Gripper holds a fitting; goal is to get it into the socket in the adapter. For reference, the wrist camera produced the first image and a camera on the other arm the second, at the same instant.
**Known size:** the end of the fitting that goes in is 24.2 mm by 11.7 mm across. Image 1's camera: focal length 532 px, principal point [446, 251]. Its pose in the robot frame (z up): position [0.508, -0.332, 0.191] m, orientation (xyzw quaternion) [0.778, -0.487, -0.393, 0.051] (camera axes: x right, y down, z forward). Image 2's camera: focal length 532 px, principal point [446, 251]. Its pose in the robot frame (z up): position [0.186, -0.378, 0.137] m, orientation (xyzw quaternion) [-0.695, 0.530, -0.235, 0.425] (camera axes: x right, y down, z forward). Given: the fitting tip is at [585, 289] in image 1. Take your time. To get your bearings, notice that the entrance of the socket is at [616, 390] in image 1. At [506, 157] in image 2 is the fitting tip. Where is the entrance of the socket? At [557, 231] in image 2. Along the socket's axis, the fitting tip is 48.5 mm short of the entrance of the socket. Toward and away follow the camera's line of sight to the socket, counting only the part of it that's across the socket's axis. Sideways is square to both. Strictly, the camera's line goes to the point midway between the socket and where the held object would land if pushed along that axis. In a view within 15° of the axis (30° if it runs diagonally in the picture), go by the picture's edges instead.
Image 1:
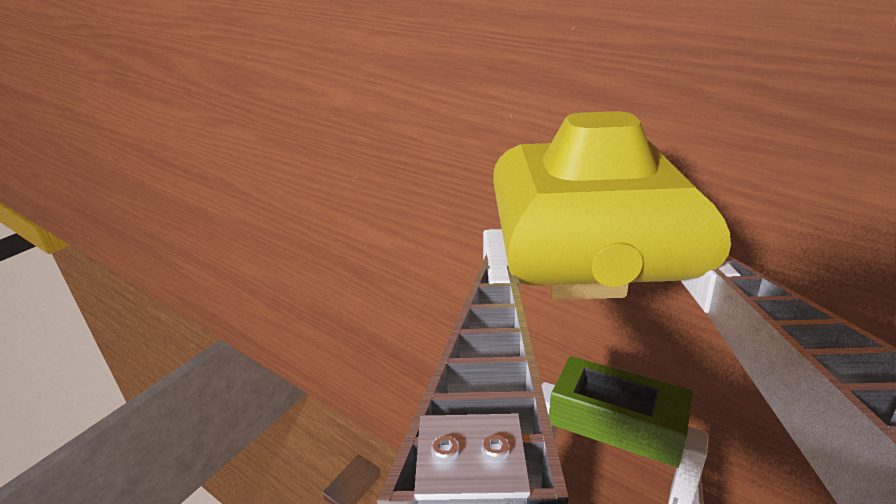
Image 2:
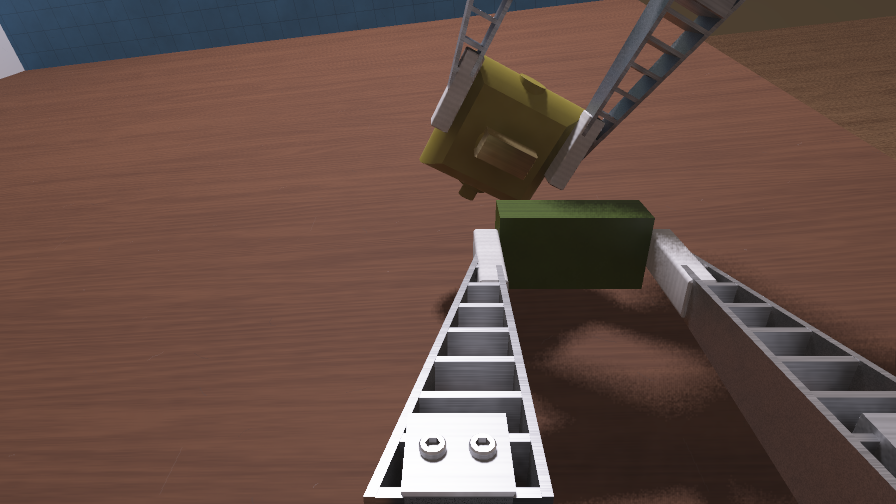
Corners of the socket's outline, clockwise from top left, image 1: [585, 368], [656, 389], [650, 415], [575, 391]
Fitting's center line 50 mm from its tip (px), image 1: [599, 146]
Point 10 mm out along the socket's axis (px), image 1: [619, 370]
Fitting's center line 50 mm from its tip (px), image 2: [497, 122]
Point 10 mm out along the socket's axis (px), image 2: [552, 220]
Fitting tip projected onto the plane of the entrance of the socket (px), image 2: [520, 199]
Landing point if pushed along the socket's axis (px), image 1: [572, 399]

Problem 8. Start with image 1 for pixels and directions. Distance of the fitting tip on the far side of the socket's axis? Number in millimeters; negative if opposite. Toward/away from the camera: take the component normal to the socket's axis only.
-10.0

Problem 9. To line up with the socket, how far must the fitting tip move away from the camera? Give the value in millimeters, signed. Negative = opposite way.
10.0

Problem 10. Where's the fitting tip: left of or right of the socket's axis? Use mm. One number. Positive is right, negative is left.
-15.4

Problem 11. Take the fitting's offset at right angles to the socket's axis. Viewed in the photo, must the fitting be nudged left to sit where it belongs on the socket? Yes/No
No

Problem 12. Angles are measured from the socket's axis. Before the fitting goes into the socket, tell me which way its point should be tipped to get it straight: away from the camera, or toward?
Toward

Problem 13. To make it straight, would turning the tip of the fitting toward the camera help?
Yes

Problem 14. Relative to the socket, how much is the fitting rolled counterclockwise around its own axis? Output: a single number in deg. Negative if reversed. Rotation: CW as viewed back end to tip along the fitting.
27

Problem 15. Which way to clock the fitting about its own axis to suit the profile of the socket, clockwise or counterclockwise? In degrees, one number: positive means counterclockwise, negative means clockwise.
-27
